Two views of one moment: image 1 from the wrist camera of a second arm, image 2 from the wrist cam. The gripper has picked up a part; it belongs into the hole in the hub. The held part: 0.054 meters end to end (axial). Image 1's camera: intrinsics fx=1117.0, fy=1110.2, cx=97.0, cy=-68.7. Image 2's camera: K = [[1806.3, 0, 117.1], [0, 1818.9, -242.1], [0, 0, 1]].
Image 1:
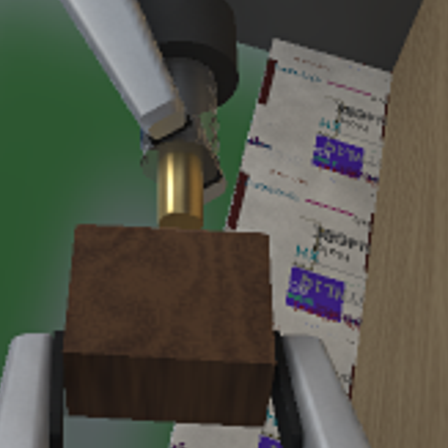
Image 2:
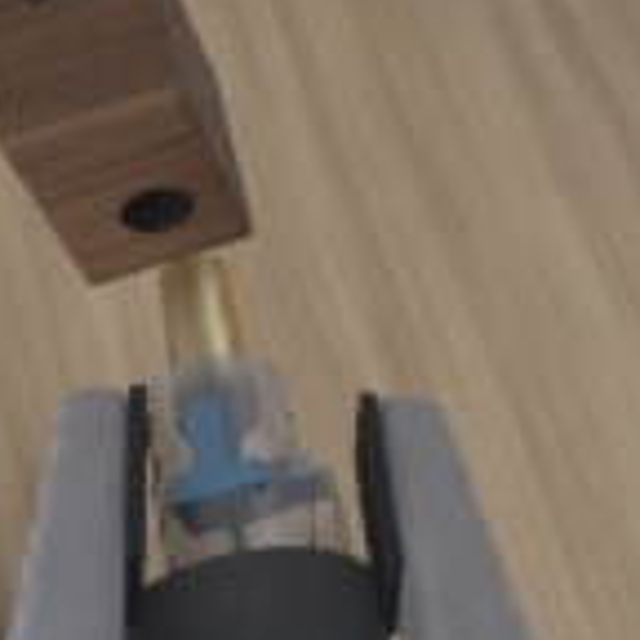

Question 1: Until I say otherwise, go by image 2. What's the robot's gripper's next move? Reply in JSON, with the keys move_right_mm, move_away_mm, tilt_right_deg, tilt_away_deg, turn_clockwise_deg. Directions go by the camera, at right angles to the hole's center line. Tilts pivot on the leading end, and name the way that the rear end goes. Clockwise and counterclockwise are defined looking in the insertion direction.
{"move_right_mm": -2.1, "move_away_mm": 2.1, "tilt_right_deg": 2, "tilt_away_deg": 1, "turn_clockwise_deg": 0}
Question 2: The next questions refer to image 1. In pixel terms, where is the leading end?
(180, 224)
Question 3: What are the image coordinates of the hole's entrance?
(191, 266)
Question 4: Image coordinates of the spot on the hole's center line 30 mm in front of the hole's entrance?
(192, 113)
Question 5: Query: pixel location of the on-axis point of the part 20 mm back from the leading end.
(180, 123)
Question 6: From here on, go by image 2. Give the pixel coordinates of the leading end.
(194, 276)
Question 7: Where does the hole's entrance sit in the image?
(157, 210)
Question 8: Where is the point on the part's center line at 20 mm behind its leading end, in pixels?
(229, 487)
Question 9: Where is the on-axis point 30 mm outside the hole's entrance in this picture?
(219, 515)
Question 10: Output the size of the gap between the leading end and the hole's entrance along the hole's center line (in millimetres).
9 mm
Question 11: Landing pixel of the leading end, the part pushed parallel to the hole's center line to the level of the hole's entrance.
(176, 193)
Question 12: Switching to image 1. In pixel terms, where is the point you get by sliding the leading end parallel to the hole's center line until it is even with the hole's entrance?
(179, 274)
